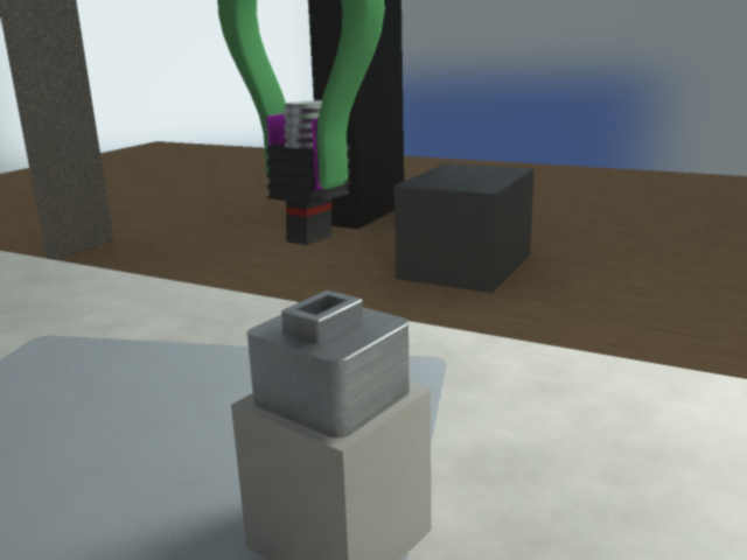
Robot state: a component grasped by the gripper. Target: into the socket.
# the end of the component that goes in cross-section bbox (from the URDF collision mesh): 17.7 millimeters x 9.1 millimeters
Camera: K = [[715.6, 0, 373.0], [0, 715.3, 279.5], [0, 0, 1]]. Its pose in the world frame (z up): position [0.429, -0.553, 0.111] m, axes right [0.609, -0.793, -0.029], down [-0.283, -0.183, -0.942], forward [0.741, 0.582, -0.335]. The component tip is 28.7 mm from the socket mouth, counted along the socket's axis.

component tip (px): (309, 239)
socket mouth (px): (322, 304)
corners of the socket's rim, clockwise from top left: (295, 309), (327, 294), (348, 300), (316, 315)
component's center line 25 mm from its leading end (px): (309, 174)
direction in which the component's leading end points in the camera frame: [-0.03, 0.96, 0.29]
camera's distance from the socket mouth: 29.0 cm
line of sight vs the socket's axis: 69°
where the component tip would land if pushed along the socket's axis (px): (313, 308)
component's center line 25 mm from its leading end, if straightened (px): (305, 175)

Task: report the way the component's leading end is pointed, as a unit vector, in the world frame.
[-0.07, 0.02, -1.00]

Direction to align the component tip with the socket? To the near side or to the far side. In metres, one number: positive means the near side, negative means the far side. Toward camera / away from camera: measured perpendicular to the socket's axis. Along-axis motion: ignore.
-0.0040

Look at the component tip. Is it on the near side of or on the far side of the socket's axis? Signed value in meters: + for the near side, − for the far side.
+0.0040

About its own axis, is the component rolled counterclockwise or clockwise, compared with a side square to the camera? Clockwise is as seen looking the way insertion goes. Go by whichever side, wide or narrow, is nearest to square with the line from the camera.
clockwise

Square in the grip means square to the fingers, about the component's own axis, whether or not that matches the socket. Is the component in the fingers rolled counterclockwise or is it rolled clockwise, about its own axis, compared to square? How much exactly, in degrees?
10° counterclockwise

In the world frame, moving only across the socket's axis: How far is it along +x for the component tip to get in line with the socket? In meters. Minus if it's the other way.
+0.0054

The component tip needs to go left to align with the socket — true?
no

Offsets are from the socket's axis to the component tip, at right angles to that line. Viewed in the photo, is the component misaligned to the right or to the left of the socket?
Left

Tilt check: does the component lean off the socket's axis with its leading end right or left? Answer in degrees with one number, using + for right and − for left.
-3

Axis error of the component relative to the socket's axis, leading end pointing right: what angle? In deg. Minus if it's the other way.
-3

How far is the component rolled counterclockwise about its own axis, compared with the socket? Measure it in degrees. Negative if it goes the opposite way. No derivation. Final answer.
+10
